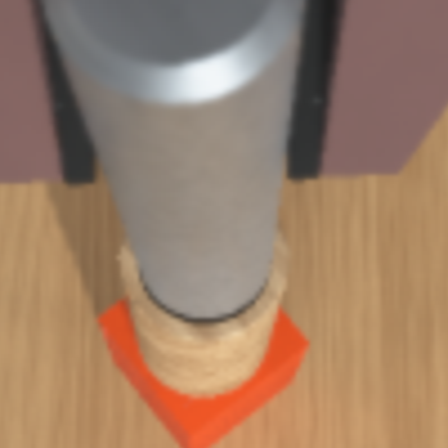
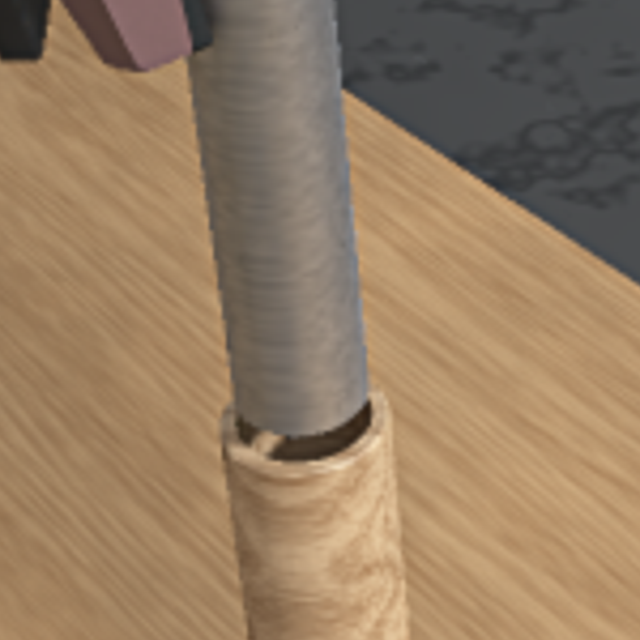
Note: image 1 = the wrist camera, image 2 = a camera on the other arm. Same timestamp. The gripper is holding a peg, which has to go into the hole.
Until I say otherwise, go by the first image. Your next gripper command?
It's lined up and straight, so push it straight in.
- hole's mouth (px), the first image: [204, 257]
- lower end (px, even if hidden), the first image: [204, 253]
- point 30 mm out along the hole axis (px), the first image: [205, 191]
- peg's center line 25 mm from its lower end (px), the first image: [199, 207]
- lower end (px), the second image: [303, 400]
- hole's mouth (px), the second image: [304, 417]
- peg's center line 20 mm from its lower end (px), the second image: [286, 259]
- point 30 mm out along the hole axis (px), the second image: [279, 196]
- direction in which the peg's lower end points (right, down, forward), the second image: [0.02, 0.81, 0.58]
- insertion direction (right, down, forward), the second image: [0.03, 0.83, 0.55]
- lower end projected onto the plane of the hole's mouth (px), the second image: [304, 417]
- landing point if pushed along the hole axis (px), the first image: [204, 257]
